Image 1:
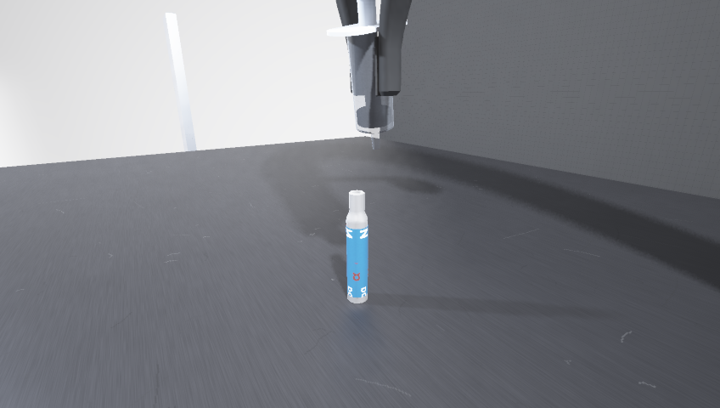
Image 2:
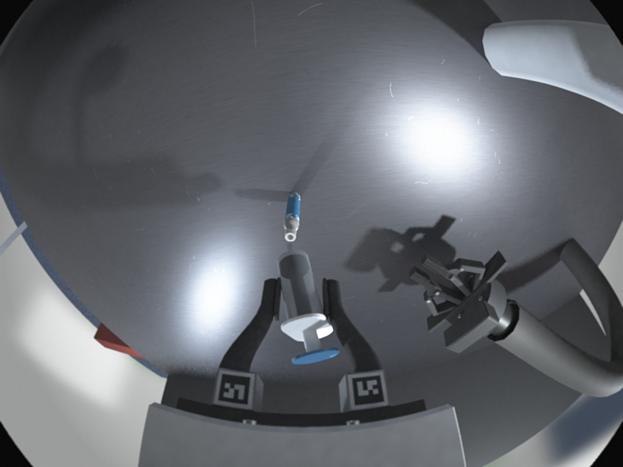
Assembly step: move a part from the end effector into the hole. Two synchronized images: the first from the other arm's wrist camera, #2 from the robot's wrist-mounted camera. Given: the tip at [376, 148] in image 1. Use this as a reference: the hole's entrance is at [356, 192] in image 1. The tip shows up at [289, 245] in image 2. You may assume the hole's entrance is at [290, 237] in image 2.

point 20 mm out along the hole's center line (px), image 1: [356, 155]
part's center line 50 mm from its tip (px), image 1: [369, 45]
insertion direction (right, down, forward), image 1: [0.00, 0.95, 0.31]
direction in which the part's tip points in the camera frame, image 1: [0.09, 0.83, 0.55]
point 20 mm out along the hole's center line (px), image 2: [288, 254]
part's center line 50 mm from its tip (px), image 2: [305, 316]
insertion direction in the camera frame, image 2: [-0.02, -0.59, 0.81]
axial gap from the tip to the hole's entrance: 23 mm
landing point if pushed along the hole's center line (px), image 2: [291, 225]
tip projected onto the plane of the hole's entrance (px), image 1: [375, 190]
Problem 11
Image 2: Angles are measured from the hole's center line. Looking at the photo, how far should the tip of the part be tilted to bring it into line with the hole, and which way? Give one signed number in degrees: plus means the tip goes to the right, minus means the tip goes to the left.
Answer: 13°
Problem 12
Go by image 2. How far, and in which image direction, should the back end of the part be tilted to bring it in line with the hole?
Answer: 13° to the left
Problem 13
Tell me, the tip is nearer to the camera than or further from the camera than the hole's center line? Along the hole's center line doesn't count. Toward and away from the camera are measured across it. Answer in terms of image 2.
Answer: nearer
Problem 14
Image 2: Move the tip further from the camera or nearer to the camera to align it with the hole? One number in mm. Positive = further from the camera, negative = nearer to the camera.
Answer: 11
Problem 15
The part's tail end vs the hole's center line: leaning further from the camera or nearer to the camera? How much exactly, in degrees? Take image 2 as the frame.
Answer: further, 9 deg
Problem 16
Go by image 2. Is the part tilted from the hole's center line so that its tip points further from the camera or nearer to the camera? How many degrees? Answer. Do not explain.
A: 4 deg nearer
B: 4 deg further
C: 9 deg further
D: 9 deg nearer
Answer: D
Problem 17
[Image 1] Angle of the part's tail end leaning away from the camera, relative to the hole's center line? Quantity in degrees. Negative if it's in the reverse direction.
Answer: -15
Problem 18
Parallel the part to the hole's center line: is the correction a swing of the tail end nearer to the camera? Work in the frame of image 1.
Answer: no
